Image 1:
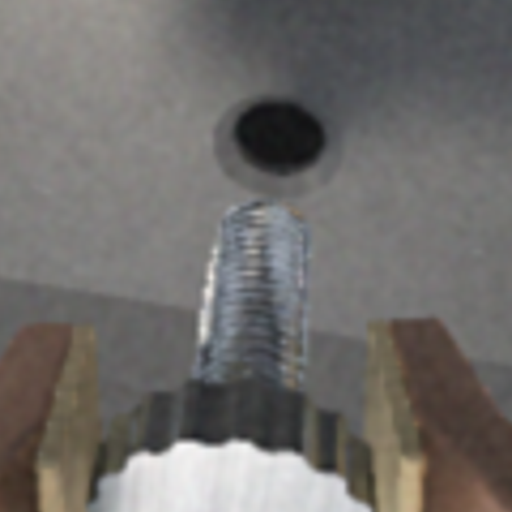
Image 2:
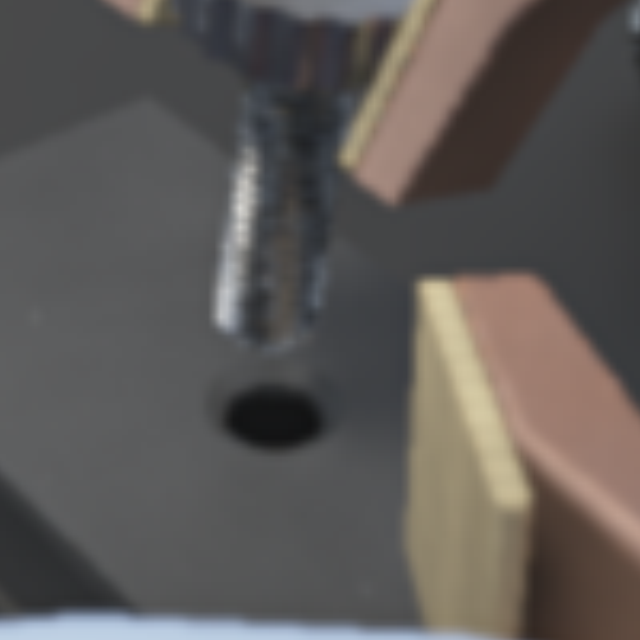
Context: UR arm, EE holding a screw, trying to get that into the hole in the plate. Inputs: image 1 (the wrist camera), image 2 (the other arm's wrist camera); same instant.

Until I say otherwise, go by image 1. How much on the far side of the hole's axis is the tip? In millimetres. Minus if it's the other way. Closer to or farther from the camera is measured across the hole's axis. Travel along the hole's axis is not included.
1.8
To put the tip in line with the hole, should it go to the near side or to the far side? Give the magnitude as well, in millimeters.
Near side, 1.8 mm
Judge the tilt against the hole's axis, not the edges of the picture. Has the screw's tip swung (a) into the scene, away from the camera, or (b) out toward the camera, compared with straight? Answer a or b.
a
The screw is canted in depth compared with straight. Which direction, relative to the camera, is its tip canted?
Away from the camera
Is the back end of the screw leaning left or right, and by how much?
Right, 2°
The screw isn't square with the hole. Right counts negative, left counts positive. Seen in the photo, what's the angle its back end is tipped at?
-2°
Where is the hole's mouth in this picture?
(277, 148)
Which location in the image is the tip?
(264, 233)
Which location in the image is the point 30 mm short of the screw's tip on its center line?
(240, 449)
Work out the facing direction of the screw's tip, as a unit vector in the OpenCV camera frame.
[0.06, -0.71, 0.70]
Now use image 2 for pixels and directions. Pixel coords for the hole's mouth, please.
(274, 404)
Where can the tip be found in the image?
(265, 321)
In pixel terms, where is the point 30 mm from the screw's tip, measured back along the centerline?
(304, 54)
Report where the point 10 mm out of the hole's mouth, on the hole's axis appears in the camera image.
(277, 329)
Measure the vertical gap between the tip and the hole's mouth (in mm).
12.2 mm
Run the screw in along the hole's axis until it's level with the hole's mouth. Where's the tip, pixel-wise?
(262, 413)
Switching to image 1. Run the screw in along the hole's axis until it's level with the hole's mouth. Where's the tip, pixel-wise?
(277, 161)
